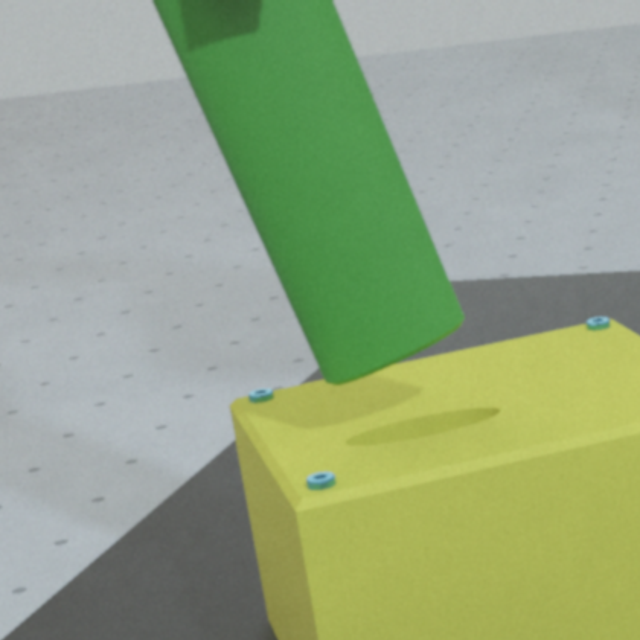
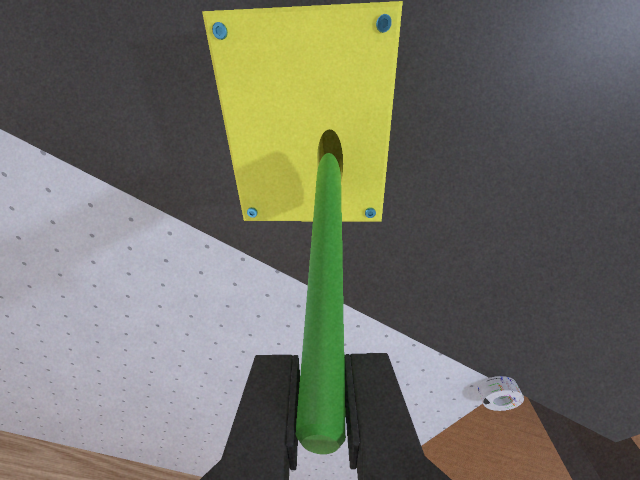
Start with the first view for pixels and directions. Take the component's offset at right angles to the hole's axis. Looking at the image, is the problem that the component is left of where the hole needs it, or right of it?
It's left of it.
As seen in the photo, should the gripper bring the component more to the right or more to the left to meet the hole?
It should bring it more to the right.
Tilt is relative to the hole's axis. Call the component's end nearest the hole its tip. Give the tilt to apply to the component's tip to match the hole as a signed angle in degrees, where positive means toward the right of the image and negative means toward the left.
-14°
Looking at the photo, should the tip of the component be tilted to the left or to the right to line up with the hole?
To the left.
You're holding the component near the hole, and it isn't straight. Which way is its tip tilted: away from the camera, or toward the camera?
away
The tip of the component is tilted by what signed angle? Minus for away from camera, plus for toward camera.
-4°
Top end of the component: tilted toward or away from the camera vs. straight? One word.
toward
